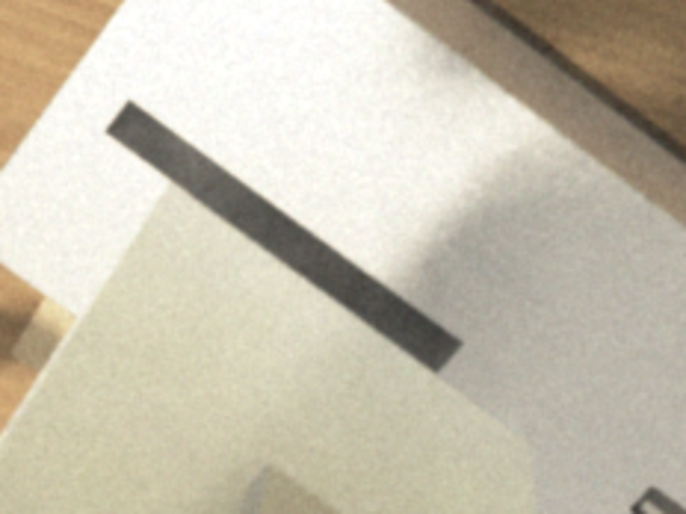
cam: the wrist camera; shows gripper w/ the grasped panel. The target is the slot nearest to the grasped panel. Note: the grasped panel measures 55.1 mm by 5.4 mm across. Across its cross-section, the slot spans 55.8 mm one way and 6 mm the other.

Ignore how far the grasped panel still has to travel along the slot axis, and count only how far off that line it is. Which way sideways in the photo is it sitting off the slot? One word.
right
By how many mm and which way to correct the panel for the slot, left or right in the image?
9 mm left
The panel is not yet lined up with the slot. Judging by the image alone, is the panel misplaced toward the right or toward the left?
Toward the right
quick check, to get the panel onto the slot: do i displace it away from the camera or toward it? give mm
toward the camera, 4 mm
